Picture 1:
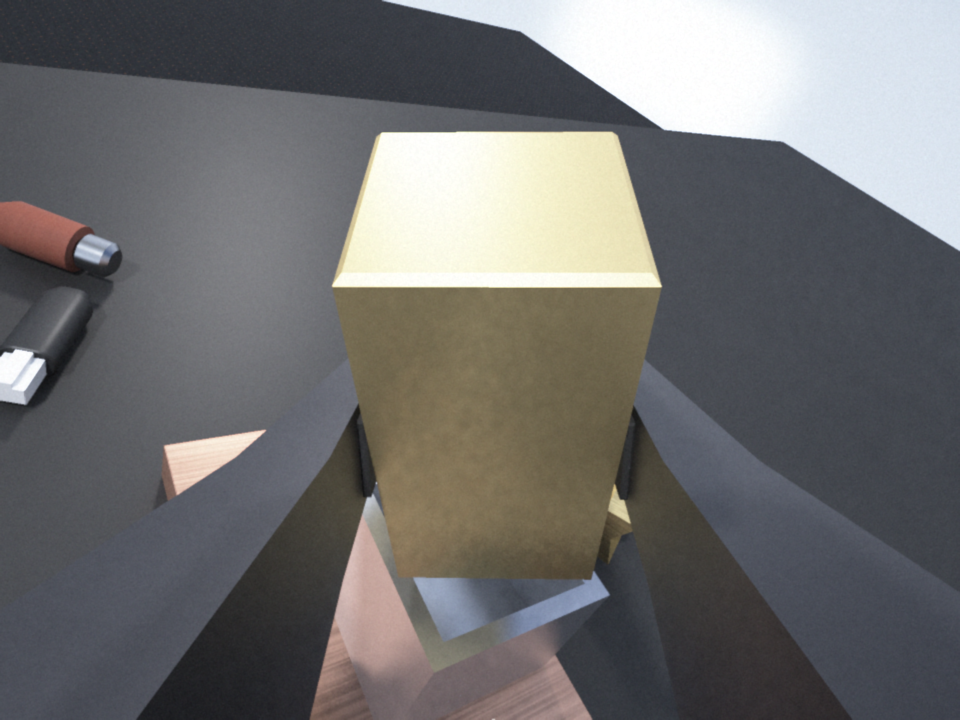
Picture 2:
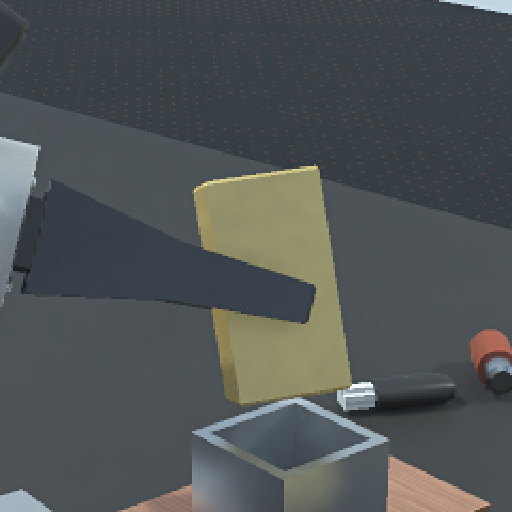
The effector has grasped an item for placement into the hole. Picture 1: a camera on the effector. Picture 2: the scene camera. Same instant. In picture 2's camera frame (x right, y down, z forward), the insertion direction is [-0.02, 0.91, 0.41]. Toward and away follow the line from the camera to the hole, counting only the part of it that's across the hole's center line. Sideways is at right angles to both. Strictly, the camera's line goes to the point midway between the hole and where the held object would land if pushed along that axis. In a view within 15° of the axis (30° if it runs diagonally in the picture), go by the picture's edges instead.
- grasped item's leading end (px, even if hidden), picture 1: (494, 498)
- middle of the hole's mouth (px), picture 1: (477, 534)
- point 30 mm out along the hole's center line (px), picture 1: (523, 459)
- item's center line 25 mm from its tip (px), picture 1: (495, 431)
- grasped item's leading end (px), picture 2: (287, 395)
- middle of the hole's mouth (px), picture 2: (290, 435)
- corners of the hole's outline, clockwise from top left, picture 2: (209, 432), (295, 403), (371, 439), (284, 471)
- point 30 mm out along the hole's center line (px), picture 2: (291, 361)
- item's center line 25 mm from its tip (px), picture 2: (277, 327)
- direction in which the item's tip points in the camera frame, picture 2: [0.15, 0.98, 0.08]
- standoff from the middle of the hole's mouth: 16 mm
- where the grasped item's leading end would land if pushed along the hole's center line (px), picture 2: (287, 434)
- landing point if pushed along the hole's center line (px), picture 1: (472, 536)

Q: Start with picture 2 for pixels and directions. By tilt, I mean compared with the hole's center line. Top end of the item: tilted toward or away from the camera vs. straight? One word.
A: away

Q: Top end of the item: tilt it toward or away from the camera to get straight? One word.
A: toward

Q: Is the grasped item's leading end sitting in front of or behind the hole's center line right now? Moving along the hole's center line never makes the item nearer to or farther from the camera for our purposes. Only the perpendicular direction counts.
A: behind

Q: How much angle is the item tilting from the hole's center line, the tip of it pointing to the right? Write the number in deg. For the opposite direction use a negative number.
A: 9.6

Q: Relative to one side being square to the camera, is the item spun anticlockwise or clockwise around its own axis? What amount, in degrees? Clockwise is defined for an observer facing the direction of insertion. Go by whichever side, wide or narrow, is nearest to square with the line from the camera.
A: 8.7° anticlockwise

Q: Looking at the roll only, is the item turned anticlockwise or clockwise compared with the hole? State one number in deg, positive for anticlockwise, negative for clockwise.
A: -30.5
